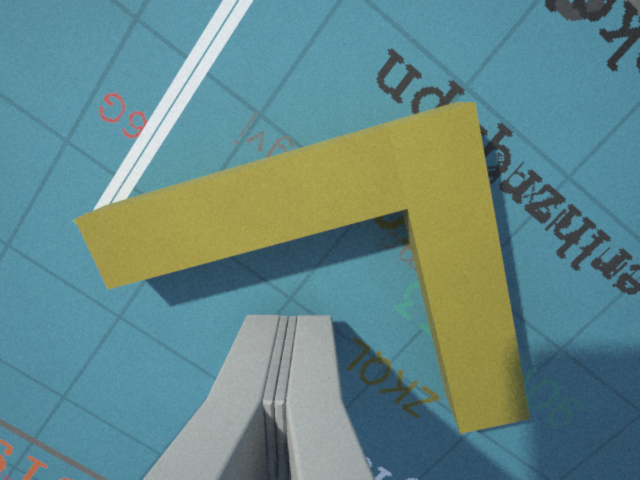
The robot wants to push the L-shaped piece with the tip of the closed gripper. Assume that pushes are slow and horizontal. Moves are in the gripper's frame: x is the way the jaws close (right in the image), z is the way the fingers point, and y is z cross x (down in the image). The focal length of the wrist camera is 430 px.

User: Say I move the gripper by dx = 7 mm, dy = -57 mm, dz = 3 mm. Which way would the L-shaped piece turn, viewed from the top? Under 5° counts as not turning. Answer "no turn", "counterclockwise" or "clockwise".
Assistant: clockwise
